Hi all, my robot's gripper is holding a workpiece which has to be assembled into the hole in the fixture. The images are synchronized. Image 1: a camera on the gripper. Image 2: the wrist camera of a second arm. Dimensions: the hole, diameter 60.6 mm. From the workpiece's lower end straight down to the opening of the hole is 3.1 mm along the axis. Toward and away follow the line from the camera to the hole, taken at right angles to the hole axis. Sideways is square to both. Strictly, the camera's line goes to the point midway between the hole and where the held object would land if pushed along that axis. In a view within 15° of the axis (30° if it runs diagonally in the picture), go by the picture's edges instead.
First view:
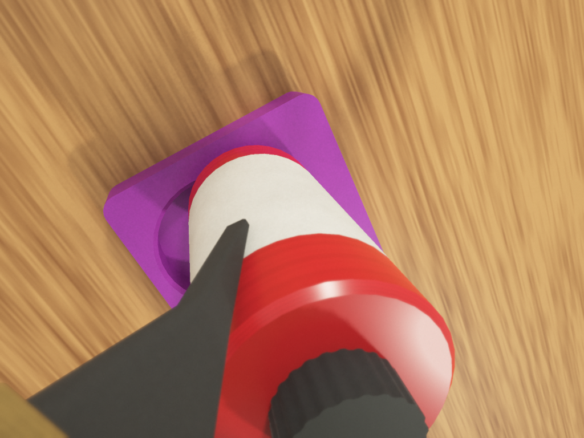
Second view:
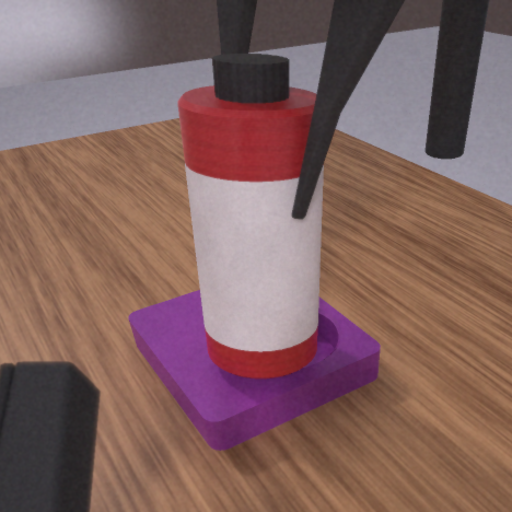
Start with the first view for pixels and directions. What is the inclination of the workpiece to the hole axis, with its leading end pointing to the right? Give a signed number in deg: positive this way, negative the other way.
4
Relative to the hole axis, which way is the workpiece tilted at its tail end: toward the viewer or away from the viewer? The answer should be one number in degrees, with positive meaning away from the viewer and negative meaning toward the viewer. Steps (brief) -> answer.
If it were straight, the workpiece would be seen about 21° from end-on
It's seen about 22° from end-on
Its tail end leans 22 - 21 = 1° away from the viewer, so its leading end points toward the viewer
So: 1
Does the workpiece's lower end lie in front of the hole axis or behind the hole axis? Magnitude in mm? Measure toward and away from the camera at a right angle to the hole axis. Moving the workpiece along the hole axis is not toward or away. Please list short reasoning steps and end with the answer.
The first view: leading end at (253, 207), hole at (227, 242)
The second view: leading end at (262, 349), hole at (283, 333)
Let g be the gap along the axis, d the offset away from the first view's camera, and s the offset to the right in the first view
s ≈ 17.6 mm
In the first view it looks -10.3 mm out along the axis: 0.4 g + 0.91 d - 0.1 s = -10.3
In the second view it looks -7.3 mm out along the axis: 0.82 g + 0.51 d - 0.25 s = -7.3
Solving: g = 3.2 mm, d = -10.8 mm
So: in front, 10.8 mm
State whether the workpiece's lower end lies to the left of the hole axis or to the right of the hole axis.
right
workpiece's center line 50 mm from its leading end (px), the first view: (275, 259)
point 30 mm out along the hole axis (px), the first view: (238, 270)
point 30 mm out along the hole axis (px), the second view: (280, 284)
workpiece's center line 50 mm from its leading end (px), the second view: (259, 257)
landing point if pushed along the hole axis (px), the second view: (263, 354)
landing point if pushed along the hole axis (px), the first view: (252, 205)
